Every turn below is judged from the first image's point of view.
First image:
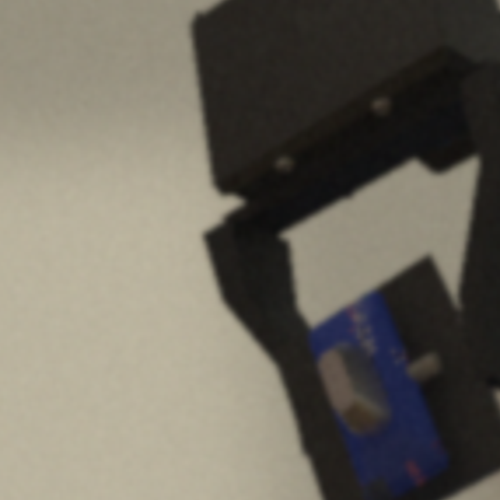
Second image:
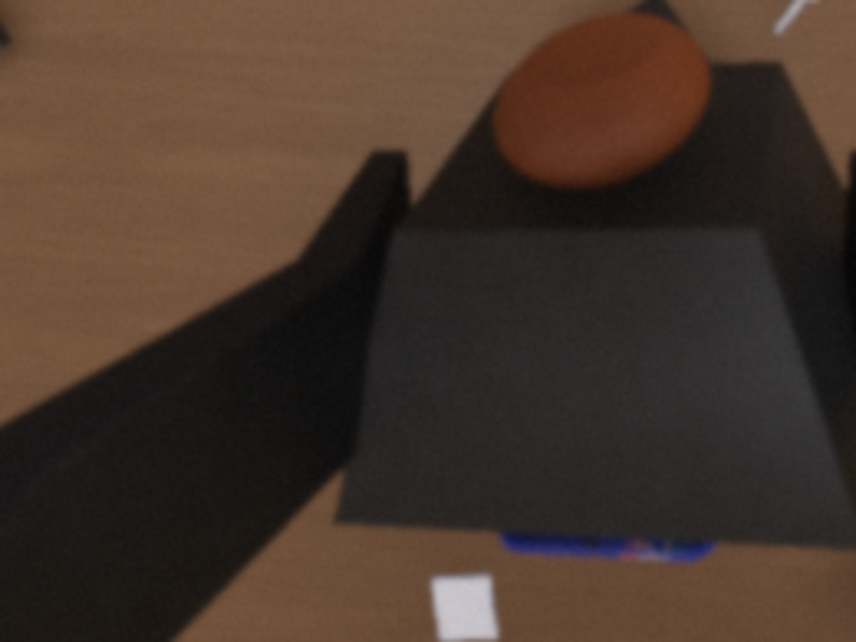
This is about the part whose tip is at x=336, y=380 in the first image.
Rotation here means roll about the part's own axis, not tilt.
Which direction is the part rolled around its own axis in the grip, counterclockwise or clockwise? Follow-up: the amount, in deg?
counterclockwise, 10°
